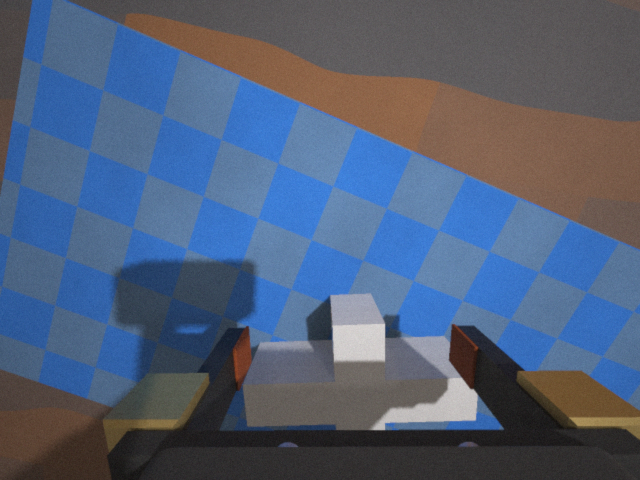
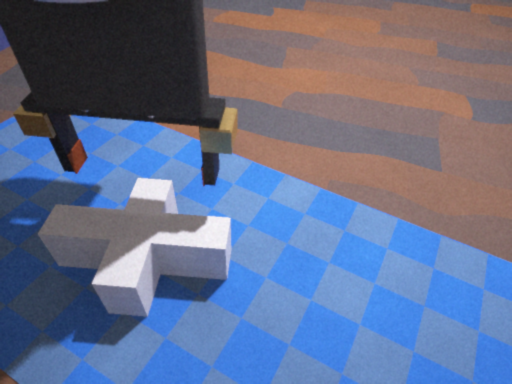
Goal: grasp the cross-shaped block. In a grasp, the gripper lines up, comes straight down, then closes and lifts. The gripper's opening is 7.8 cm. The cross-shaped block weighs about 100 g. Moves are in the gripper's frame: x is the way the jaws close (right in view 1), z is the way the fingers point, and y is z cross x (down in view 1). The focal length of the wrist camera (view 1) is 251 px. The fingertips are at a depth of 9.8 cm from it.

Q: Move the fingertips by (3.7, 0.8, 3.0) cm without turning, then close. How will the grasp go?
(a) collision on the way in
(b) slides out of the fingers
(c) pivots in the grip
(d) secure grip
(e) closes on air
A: a

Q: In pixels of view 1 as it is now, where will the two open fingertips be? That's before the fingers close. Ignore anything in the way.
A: (339, 323) and (492, 321)

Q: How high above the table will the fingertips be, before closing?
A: 1.1 cm

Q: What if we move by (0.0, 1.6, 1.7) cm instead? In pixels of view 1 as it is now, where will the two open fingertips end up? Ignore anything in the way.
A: (262, 354) and (429, 353)

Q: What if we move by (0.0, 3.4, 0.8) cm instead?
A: (260, 401) and (434, 400)
